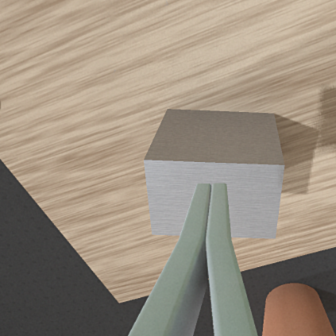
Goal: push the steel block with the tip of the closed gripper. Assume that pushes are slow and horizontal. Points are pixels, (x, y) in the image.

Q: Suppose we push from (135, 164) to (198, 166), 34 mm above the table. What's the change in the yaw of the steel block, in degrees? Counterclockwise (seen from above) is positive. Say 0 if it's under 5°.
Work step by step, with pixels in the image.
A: In the image, it goes mostly right.
The center of mass is at (217, 169). Projected to the push's height, it's at (218, 165).
The push's line passes through the center of mass.
Pushing right, through the center of mass, slides it with almost no turn.
Answer: 0
